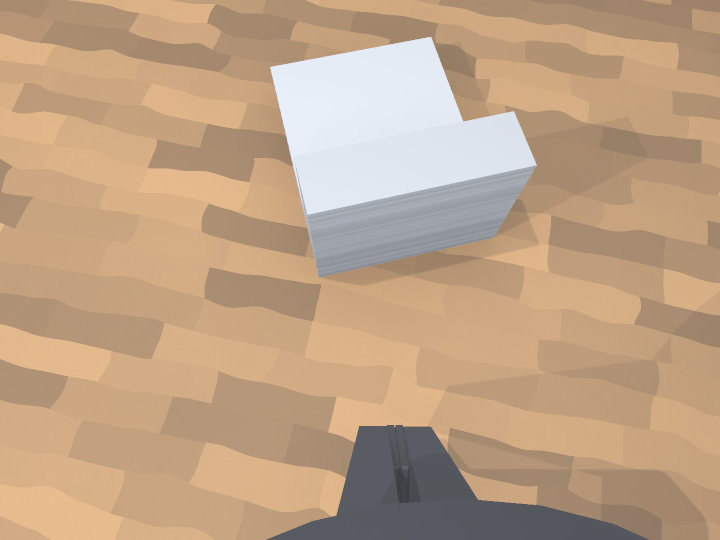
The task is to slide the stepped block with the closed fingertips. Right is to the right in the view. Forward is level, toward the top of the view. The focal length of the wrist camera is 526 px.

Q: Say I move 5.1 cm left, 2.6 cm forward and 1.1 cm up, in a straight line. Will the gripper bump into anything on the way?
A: No
